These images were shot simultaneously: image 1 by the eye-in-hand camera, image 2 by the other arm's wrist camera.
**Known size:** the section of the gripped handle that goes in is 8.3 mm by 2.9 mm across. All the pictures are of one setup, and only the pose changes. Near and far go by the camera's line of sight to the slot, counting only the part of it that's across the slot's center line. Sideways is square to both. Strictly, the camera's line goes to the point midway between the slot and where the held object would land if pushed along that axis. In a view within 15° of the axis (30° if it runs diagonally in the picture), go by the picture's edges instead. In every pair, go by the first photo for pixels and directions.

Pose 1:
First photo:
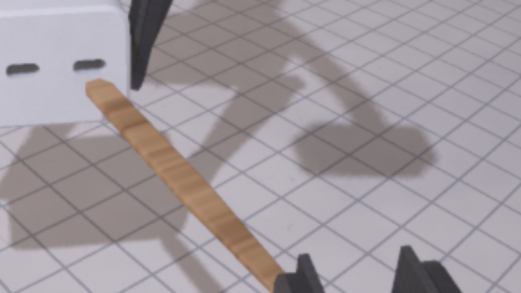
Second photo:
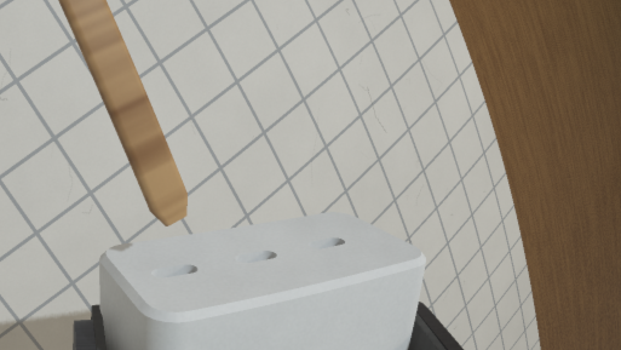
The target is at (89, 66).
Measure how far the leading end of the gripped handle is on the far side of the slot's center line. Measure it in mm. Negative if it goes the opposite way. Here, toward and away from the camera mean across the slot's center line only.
0.2
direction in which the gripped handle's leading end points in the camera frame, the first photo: [-0.43, -0.48, 0.77]

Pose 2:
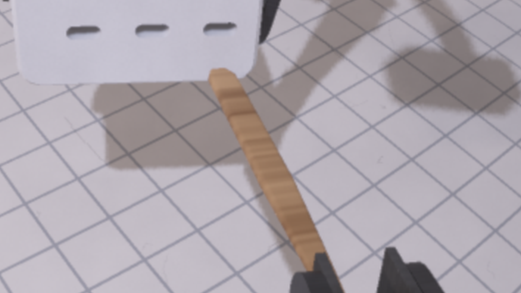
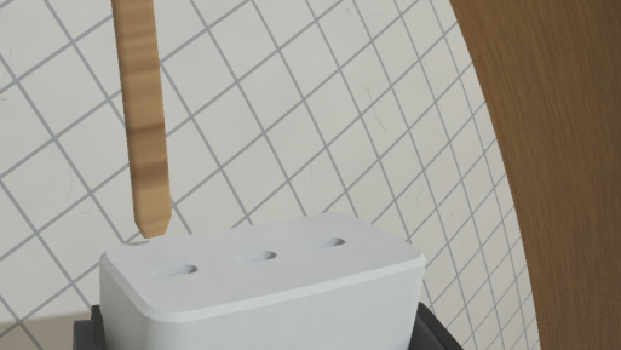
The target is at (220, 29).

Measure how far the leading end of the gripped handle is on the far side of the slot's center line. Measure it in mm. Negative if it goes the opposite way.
11.1

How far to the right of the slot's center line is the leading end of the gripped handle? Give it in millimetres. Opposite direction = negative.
-3.6
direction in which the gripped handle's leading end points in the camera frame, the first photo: [-0.12, -0.51, 0.85]

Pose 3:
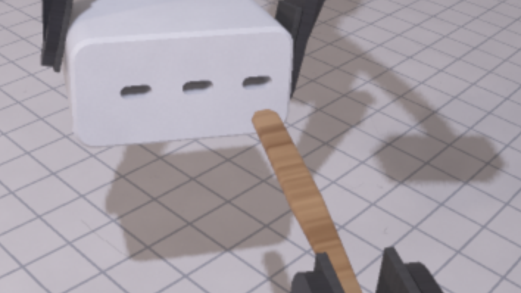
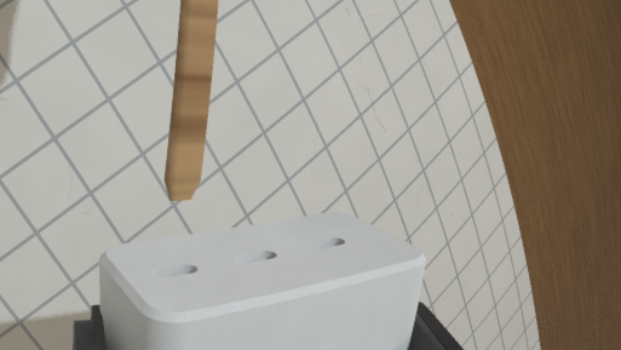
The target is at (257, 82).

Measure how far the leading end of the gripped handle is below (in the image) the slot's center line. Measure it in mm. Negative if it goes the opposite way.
3.9

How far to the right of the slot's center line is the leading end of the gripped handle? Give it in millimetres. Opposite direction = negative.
-2.3
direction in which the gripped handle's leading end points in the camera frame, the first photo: [0.01, -0.37, 0.93]

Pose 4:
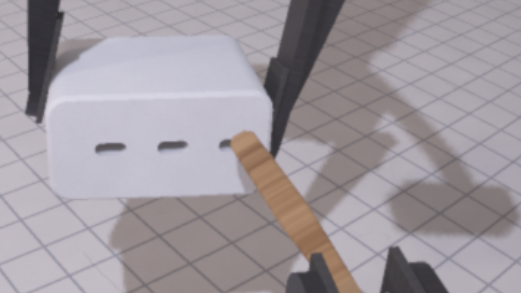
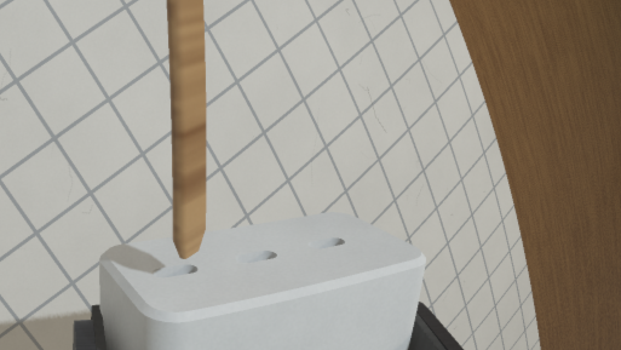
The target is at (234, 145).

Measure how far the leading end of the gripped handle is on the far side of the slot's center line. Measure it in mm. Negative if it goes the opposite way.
-5.8

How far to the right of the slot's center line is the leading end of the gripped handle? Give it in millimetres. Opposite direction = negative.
2.5
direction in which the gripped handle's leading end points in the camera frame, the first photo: [-0.06, -0.29, 0.95]

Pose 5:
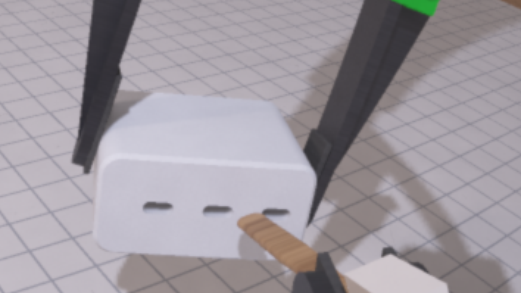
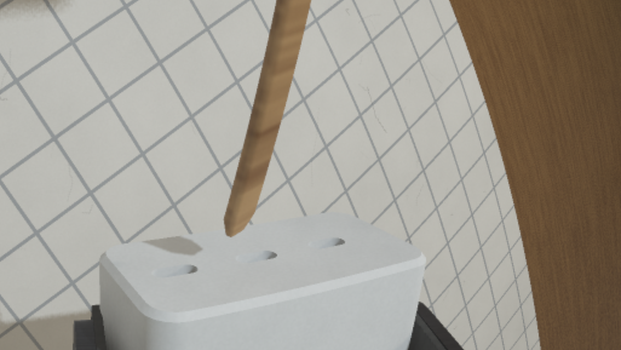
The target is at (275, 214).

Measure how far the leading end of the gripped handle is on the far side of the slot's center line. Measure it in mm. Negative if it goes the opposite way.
-7.9

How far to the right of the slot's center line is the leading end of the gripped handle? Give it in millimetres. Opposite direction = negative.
-8.9
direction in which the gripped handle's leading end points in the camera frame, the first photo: [-0.02, 0.00, 1.00]

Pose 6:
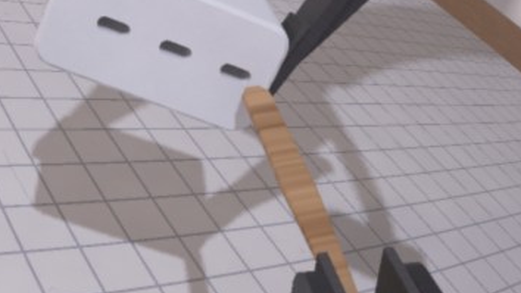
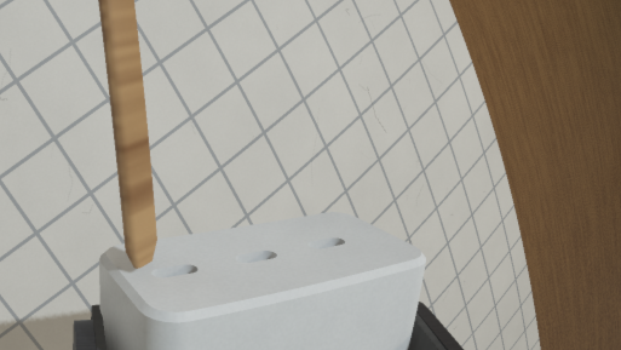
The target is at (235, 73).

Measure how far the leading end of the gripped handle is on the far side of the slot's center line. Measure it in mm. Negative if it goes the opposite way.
5.6

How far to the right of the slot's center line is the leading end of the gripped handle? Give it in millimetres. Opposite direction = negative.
3.2
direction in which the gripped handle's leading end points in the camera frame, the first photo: [-0.03, -0.45, 0.89]
